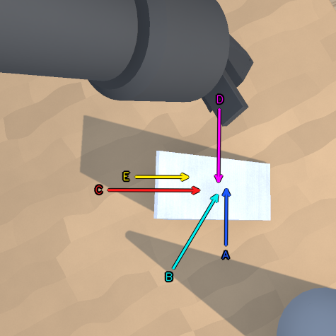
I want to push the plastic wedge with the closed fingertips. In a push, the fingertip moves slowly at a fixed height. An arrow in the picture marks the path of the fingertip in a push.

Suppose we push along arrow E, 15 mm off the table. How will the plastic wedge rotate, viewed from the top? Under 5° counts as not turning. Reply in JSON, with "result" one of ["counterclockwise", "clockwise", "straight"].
{"result": "clockwise"}

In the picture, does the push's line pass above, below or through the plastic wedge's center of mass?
Above it

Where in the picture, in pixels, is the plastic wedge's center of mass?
[203, 189]

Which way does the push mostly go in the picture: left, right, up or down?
right

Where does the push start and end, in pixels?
From [135, 176] to [187, 177]
